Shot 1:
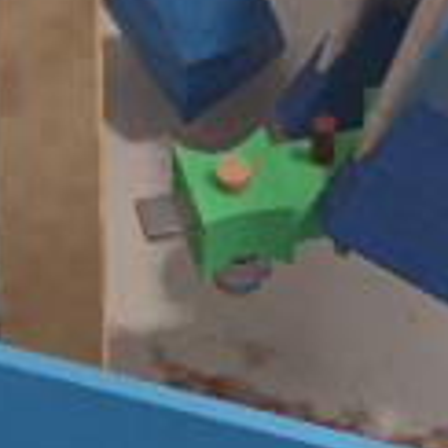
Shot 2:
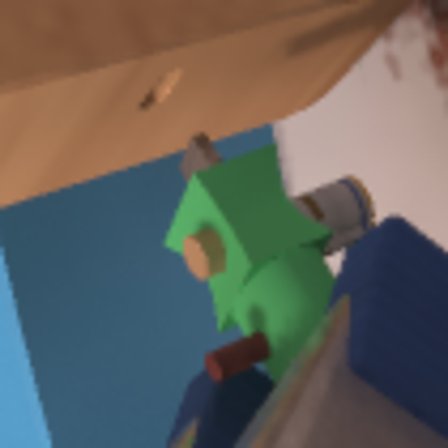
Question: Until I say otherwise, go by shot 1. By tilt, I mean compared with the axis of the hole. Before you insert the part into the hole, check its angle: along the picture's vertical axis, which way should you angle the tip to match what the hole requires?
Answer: Up
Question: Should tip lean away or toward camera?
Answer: away
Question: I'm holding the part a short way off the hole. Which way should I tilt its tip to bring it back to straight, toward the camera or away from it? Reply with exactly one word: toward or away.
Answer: away
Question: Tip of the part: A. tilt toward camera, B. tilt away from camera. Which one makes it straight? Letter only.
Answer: B
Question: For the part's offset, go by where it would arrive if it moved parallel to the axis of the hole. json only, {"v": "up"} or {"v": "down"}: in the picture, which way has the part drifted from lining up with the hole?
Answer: {"v": "down"}
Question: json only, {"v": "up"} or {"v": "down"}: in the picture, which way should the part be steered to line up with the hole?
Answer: {"v": "up"}
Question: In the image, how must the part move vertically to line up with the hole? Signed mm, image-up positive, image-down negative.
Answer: +2.9 mm
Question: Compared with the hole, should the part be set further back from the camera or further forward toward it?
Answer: Further back
